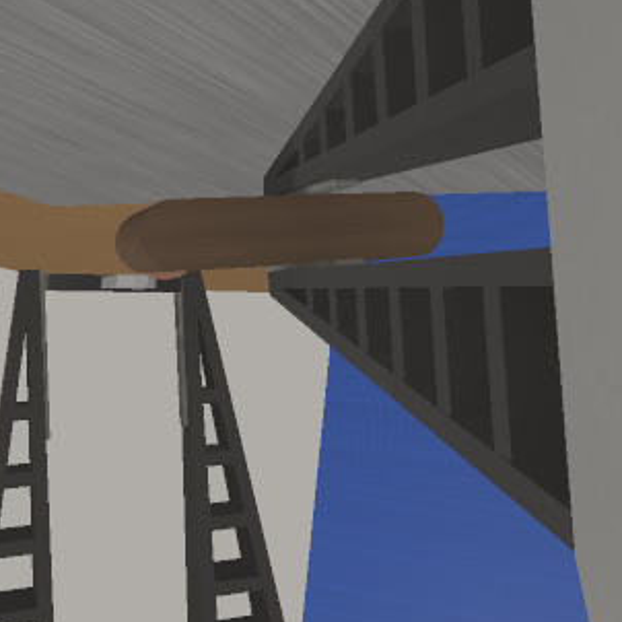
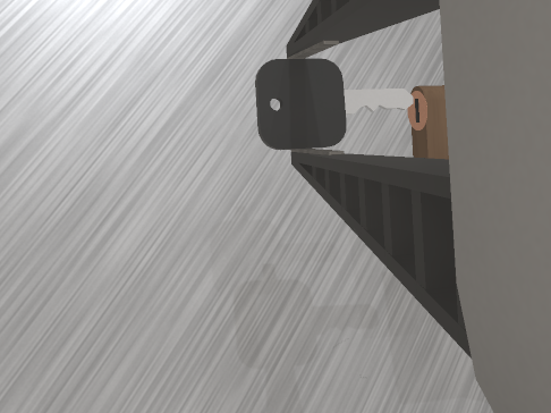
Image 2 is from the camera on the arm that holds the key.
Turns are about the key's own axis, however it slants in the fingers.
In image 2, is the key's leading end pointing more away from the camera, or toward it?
Away
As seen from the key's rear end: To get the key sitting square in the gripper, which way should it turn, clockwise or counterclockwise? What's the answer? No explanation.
Clockwise
